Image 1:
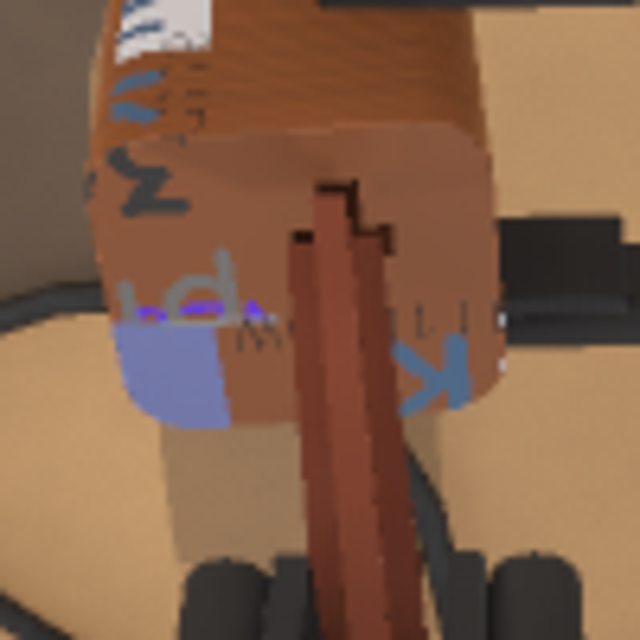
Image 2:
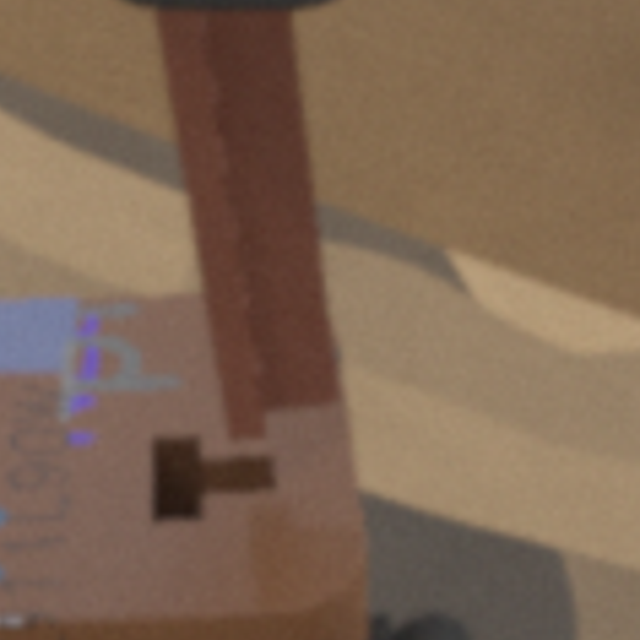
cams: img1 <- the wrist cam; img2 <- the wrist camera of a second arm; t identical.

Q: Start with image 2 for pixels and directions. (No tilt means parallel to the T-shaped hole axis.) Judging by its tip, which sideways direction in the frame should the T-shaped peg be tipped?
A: Left

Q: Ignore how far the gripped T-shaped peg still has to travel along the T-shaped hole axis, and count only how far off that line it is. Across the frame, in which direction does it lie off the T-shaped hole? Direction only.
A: right

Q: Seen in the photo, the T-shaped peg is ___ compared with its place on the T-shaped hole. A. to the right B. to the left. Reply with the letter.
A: A

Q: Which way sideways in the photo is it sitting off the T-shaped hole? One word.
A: right

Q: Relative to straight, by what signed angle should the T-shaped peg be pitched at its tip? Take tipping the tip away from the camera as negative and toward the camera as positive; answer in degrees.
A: +2°
